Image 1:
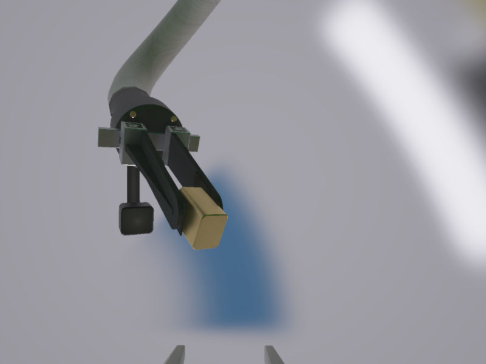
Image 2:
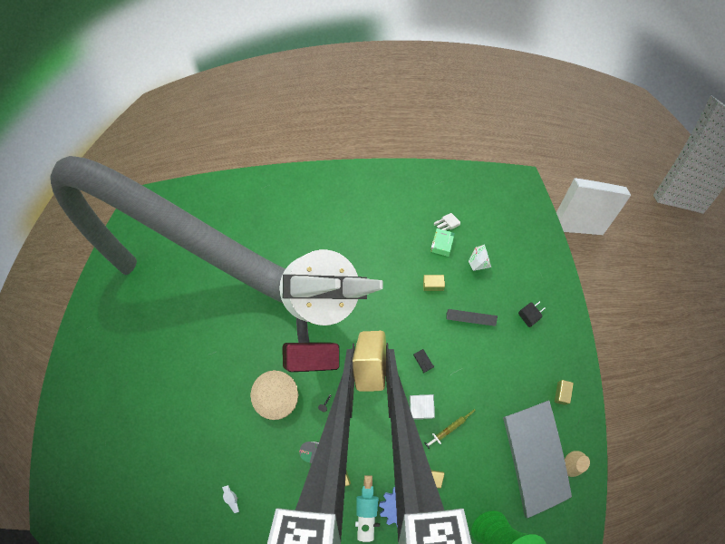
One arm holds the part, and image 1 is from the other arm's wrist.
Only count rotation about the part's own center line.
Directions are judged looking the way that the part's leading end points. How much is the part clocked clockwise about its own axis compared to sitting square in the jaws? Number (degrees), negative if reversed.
-6.0
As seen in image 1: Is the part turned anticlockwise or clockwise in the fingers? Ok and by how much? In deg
Clockwise, 6.0°
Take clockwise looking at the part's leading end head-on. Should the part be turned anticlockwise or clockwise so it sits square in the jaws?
Anticlockwise
